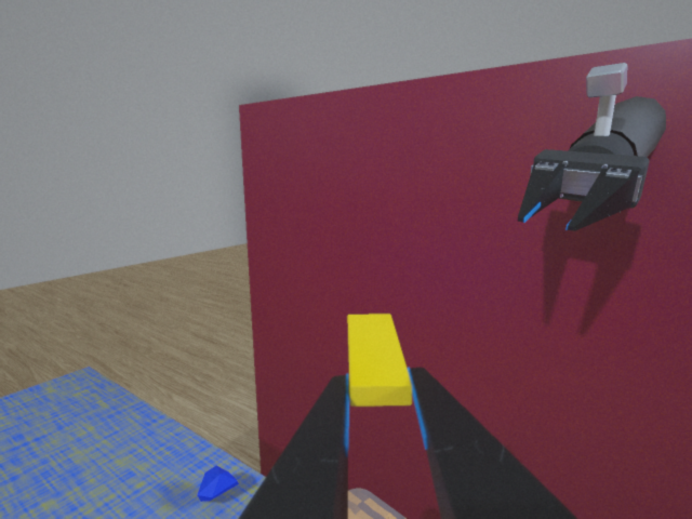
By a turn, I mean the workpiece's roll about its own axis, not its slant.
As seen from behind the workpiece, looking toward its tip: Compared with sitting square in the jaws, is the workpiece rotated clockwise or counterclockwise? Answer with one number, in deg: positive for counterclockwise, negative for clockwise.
-6
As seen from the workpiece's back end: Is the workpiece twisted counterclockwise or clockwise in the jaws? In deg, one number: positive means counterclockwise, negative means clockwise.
-6
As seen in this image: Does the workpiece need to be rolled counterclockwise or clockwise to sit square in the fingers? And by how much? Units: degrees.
6 degrees counterclockwise
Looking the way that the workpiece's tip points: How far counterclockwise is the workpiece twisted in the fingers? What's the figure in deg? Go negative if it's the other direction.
-6
